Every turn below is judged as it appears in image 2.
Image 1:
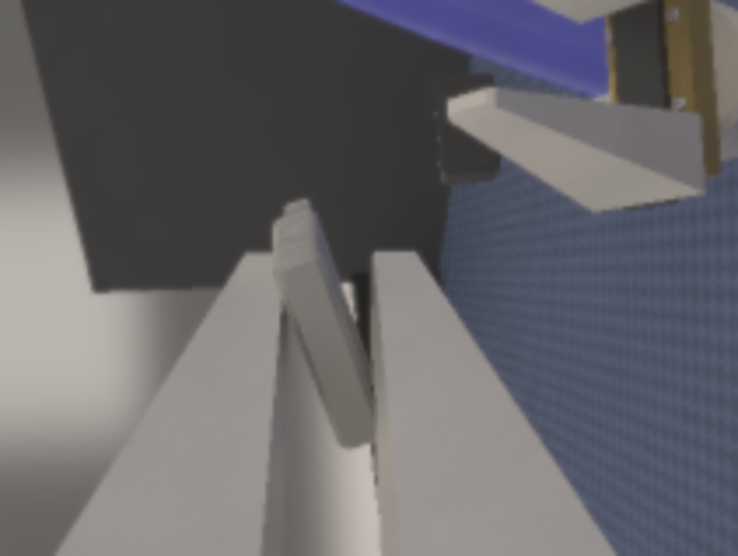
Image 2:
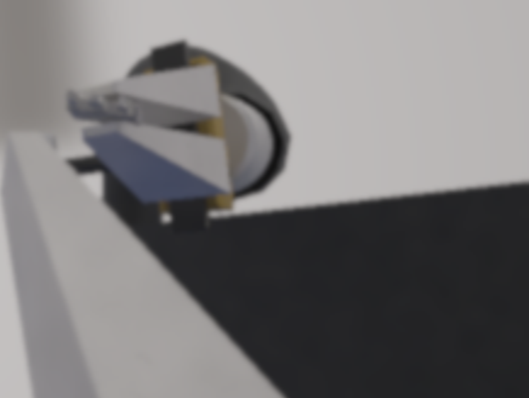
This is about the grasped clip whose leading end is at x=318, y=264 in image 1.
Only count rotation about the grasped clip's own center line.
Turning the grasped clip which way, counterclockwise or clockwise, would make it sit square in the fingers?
counterclockwise
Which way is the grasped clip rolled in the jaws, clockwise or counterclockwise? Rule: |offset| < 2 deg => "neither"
clockwise
